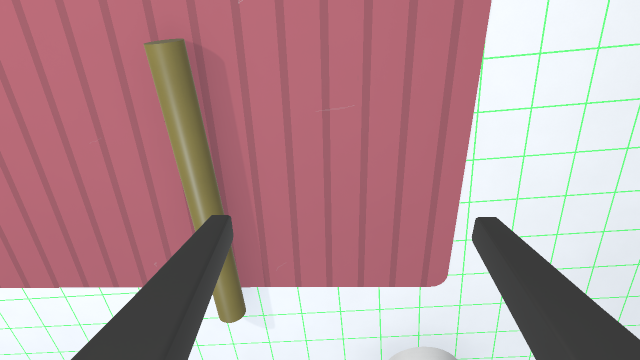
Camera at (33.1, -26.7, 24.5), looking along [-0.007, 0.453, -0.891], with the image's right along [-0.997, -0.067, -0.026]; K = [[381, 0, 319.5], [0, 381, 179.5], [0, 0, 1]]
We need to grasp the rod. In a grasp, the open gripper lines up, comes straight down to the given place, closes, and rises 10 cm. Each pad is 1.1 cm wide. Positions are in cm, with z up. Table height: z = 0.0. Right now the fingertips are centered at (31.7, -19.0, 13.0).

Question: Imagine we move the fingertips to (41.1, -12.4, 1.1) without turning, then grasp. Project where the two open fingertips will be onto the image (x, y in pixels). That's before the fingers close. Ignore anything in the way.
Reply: (143, 200) and (263, 201)

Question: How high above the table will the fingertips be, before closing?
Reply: 1.1 cm

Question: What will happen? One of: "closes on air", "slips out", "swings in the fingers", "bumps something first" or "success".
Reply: success

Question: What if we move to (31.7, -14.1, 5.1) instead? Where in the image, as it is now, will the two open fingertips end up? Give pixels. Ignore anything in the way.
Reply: (265, 221) and (409, 222)

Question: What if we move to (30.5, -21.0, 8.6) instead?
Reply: (281, 134) and (478, 134)

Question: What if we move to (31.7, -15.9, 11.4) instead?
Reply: (243, 264) and (442, 267)

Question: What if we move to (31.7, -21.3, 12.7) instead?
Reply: (231, 167) and (487, 168)
